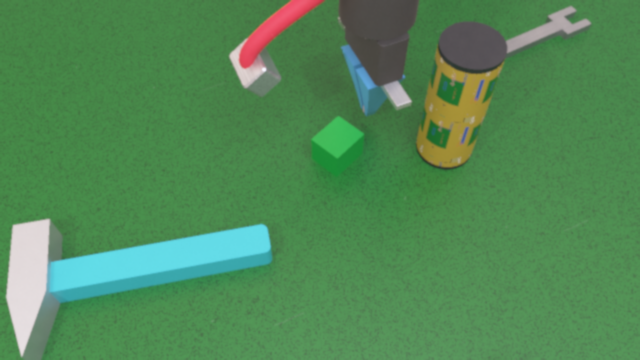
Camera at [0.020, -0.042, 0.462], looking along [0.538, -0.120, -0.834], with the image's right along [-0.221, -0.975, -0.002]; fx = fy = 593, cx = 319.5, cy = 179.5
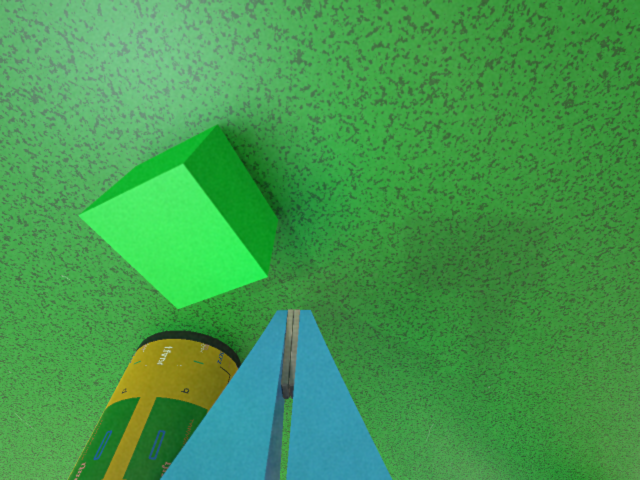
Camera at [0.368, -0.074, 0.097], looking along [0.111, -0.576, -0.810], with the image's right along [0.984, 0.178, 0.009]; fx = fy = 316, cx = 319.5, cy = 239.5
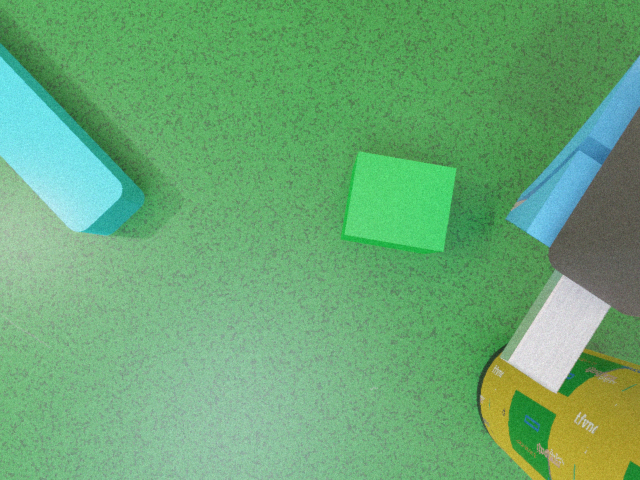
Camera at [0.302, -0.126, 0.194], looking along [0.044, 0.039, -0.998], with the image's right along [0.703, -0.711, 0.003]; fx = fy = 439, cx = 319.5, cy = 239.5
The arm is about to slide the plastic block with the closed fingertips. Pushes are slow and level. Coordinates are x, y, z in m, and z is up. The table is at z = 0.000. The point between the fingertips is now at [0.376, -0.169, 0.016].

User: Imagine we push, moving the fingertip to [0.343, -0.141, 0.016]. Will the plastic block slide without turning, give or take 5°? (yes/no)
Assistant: no
